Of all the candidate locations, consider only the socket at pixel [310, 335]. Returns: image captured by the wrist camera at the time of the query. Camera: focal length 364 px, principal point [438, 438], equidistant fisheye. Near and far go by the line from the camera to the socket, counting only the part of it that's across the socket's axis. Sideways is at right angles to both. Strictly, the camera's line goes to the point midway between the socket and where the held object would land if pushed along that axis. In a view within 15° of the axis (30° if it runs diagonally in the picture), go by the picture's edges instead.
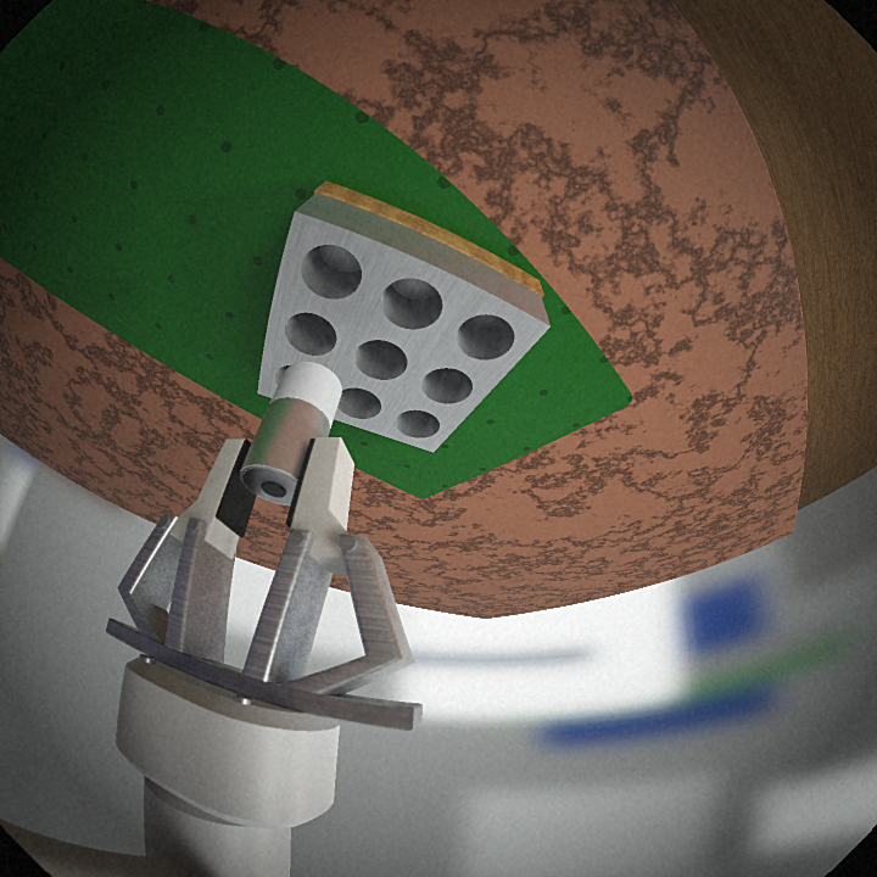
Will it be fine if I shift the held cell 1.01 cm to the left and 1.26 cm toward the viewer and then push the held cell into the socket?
Not yet. That move goes the wrong way. Swing the held cell's tail end 2.1 degrees away from the viewer, pivoting on its tip. Move the held cell 1.01 cm to the left and 1.26 cm away from the viewer. Then slide it straight in.
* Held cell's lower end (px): [312, 384]
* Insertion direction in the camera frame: [0.05, -0.81, 0.59]
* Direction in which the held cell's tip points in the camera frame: [0.05, -0.78, 0.62]
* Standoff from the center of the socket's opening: 4.11 cm
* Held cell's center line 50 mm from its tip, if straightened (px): [277, 491]
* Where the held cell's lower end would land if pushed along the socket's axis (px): [336, 325]
